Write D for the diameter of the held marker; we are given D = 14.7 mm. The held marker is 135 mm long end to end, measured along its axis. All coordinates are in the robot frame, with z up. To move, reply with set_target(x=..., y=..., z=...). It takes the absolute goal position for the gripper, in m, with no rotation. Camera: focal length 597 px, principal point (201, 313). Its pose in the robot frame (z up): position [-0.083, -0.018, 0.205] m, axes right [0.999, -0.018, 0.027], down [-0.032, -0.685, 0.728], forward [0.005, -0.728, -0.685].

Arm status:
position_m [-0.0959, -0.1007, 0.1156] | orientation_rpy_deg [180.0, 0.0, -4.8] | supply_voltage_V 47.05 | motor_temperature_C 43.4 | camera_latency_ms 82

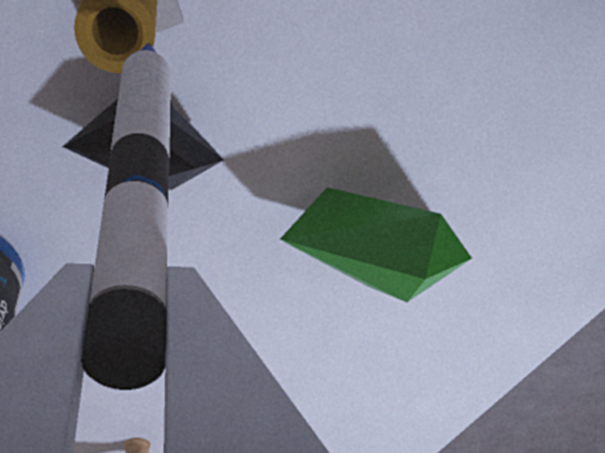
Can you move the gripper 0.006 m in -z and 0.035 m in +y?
set_target(x=-0.0959, y=-0.0657, z=0.1096)
